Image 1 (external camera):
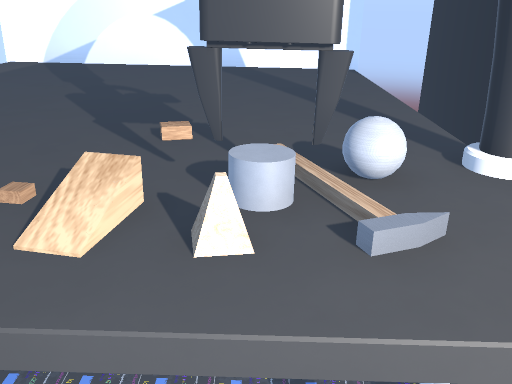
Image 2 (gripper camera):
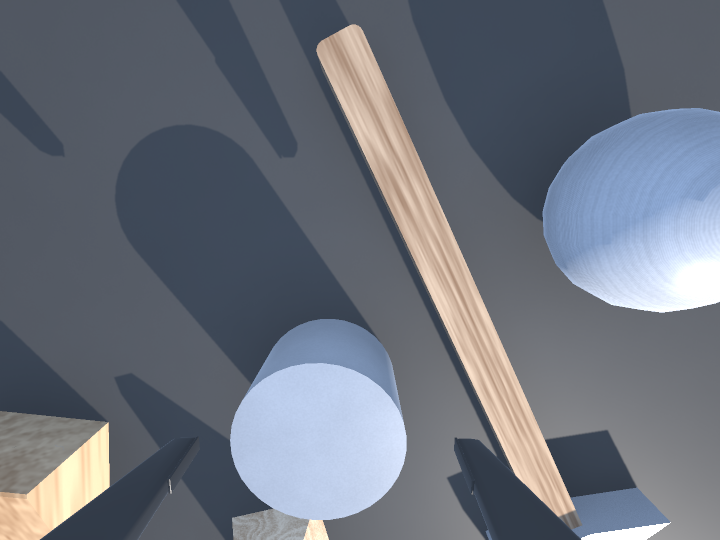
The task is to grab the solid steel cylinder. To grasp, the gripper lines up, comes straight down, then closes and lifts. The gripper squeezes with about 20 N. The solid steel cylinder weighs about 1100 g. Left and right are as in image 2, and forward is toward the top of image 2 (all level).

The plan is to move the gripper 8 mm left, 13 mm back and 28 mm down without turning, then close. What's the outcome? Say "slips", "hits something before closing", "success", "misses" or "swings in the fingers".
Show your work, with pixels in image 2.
Open fingertips: (210, 425) and (414, 426)
Their height above the table: 26 mm
Way in: clear.
The fingers overlap it by 20 mm from their tips.
Width at the pads: 60 mm
Once gripped, the pads press on it about 10° from head-on.
Weight: about 1100 g
Center of mass: (324, 408), 6 mm horizontally from the middle of where it's gripped
The pads can hold that.
Answer: success

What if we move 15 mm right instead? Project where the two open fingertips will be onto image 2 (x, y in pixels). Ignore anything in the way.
(244, 442) and (498, 443)

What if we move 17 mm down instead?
(219, 412) and (442, 413)

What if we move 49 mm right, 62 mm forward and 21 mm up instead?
(344, 268) and (693, 270)

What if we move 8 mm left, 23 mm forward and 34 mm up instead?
(89, 448) and (463, 450)

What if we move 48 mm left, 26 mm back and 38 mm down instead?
(134, 438) and (321, 439)

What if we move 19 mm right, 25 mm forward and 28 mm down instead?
(274, 338) and (486, 339)

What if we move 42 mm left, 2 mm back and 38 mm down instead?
(140, 387) and (334, 388)
